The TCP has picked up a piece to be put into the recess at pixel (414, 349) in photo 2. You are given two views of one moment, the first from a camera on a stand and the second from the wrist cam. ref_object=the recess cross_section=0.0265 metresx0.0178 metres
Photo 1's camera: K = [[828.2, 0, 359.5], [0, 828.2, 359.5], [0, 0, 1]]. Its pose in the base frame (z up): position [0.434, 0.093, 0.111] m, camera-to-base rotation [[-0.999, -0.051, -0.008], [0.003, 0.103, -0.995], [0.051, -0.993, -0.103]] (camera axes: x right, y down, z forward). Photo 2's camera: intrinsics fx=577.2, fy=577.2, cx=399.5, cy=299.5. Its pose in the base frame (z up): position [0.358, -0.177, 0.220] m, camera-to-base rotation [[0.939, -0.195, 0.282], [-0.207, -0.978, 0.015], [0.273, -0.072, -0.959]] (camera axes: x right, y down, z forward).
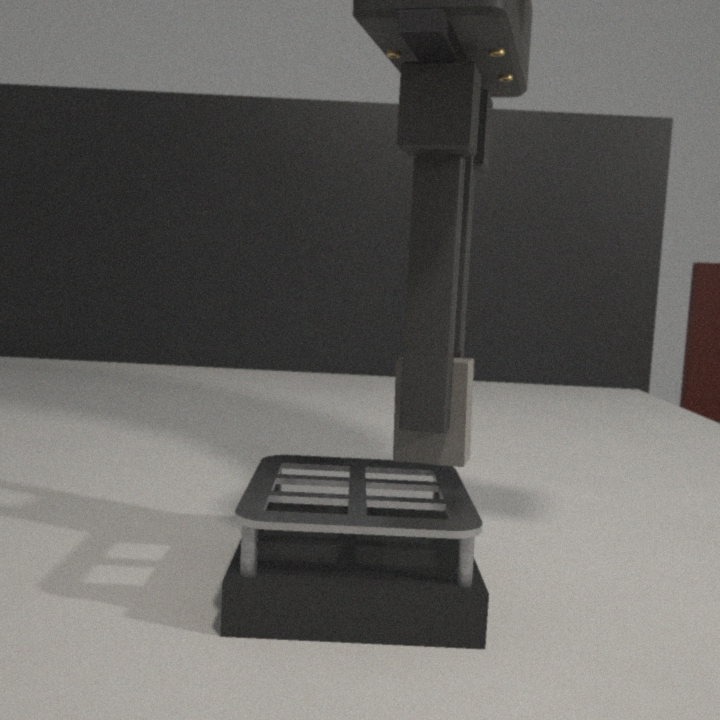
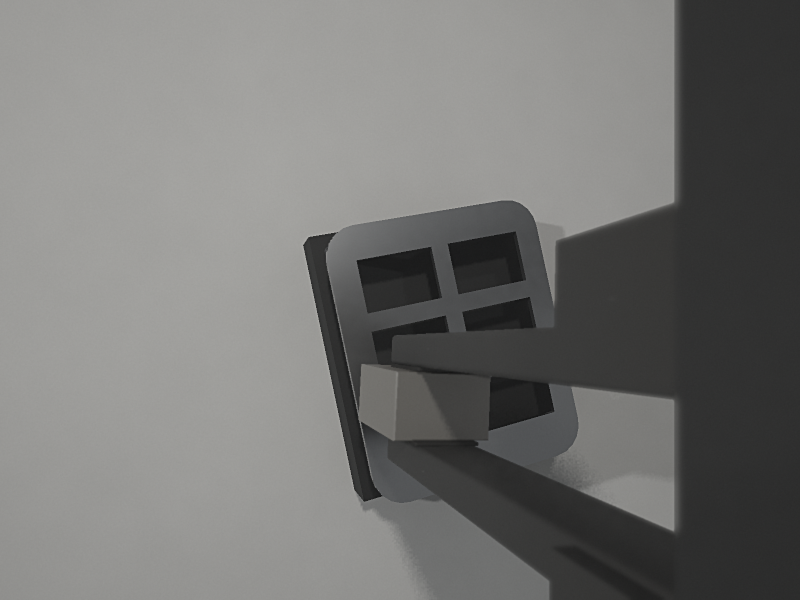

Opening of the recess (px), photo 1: [403, 490]
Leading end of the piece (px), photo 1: [432, 460]
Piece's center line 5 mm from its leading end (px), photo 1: [432, 446]
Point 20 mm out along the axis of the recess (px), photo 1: [406, 434]
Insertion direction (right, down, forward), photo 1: [-0.05, 0.99, 0.10]
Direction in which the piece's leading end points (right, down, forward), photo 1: [-0.03, 1.00, 0.08]
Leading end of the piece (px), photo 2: [399, 392]
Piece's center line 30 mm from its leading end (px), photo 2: [433, 403]
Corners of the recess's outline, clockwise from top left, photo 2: [371, 331], [445, 315], [456, 366], [382, 385]
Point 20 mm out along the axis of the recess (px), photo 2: [434, 350]
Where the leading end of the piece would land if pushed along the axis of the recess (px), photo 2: [392, 390]
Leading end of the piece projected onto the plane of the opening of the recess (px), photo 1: [430, 483]
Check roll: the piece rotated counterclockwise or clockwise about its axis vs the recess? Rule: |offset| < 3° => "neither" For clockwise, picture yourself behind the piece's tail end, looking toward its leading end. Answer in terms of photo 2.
Clockwise
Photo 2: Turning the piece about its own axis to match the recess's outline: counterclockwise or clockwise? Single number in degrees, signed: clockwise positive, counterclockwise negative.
-15
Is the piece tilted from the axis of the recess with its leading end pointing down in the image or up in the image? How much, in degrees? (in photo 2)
Up, 1°
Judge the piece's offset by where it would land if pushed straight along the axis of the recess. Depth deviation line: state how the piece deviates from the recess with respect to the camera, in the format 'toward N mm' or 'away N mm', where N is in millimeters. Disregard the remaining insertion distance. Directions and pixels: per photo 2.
toward 5.6 mm
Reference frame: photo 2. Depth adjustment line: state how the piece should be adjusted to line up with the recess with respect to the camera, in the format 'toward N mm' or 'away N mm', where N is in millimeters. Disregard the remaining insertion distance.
away 5.6 mm
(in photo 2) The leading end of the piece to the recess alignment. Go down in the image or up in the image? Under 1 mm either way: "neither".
Up
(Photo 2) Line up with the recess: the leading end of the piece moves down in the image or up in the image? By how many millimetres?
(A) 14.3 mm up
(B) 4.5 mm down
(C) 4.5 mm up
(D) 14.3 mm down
A
